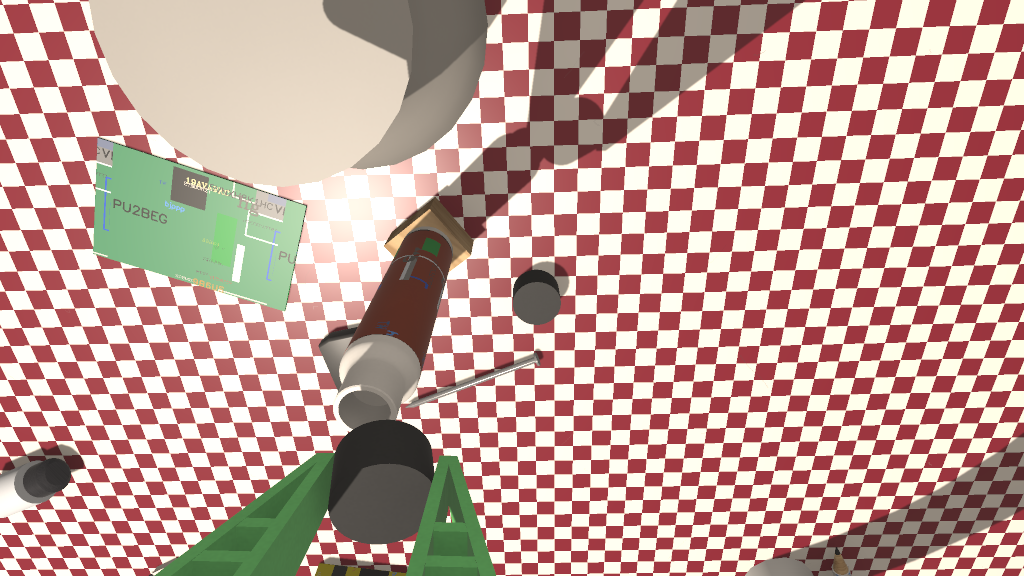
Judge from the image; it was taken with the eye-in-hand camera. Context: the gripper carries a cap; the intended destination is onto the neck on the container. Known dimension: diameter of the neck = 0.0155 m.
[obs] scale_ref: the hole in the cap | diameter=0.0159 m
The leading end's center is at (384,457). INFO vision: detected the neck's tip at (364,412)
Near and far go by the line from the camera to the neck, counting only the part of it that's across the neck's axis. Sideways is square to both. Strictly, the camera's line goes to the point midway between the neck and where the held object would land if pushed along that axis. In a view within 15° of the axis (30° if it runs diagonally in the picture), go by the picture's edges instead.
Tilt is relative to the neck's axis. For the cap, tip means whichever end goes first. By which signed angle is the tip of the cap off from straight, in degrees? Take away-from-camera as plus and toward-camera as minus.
+4.5°
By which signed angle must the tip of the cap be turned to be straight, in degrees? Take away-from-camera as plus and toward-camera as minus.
-4.5°
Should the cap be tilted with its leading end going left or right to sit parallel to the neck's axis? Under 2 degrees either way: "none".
right
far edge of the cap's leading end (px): (371,494)
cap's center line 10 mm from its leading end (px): (383,491)
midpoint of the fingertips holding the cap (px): (387,473)
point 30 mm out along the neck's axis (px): (326,510)
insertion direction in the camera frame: [0.01, -0.42, 0.91]
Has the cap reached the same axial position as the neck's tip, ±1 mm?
no
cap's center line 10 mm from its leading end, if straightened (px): (373,492)
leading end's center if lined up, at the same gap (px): (348,454)
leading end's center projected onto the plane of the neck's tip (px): (396,415)
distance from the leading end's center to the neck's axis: 8 mm
